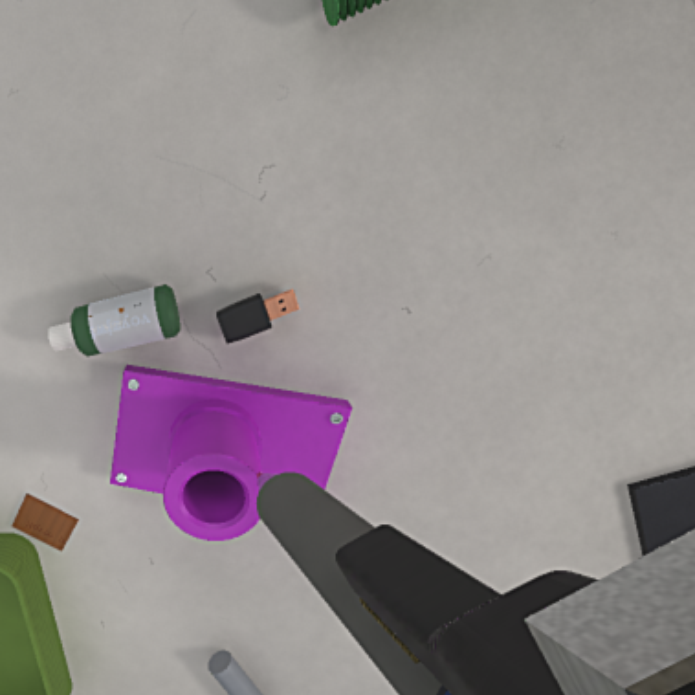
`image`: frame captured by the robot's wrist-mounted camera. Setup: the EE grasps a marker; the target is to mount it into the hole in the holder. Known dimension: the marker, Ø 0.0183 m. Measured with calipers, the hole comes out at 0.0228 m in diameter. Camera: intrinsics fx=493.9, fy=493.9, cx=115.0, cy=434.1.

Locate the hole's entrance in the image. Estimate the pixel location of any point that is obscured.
(213, 499)

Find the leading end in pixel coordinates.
(259, 475)

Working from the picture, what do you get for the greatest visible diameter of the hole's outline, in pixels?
63 px

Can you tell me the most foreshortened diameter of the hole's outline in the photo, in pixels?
53 px

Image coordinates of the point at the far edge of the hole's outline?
(215, 525)

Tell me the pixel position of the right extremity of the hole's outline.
(245, 498)

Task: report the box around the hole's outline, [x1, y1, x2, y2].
[182, 472, 245, 525]

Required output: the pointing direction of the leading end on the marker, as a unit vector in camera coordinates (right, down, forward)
[0.00, -0.20, 0.98]

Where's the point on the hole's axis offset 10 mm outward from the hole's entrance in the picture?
(213, 514)

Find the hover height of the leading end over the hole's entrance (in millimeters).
1.9 mm

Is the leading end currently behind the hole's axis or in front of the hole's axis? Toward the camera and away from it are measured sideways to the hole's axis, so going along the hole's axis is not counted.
in front

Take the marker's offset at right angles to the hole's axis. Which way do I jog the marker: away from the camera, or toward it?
away

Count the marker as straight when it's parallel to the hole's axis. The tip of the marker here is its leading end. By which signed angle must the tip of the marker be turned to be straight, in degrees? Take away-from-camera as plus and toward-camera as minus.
-11°

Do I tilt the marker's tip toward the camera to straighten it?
Yes.

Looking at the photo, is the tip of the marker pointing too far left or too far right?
It's pointing too far left.
